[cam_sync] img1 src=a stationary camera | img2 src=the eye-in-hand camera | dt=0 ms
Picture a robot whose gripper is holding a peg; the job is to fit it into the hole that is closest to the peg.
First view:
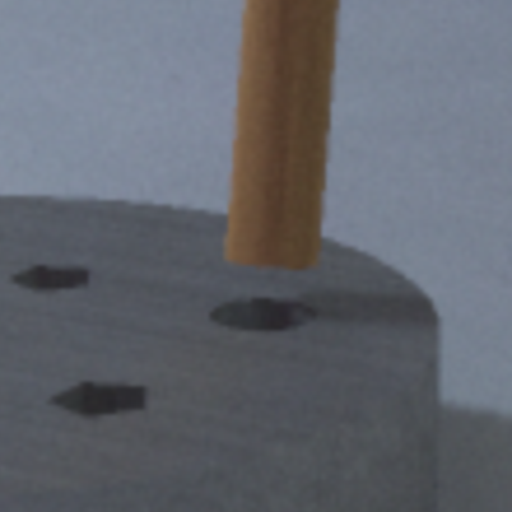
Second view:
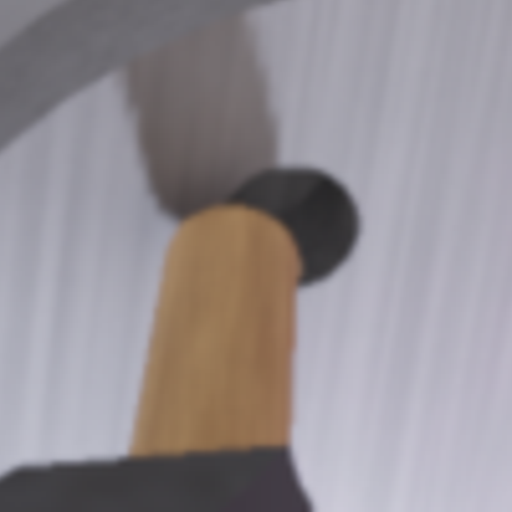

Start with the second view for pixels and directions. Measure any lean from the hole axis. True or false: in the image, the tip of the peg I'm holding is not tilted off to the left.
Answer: True
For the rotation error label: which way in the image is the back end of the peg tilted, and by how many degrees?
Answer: Left, 9°
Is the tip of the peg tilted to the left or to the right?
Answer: The tip is tilted to the right.
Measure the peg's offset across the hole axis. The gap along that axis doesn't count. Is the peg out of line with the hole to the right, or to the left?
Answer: left
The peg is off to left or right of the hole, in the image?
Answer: Left
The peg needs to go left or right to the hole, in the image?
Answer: Right
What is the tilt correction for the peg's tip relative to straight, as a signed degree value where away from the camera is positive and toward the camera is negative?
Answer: -4°
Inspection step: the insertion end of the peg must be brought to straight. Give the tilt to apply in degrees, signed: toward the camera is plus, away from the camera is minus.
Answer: 4°
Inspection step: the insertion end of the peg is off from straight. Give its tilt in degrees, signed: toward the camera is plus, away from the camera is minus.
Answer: -4°
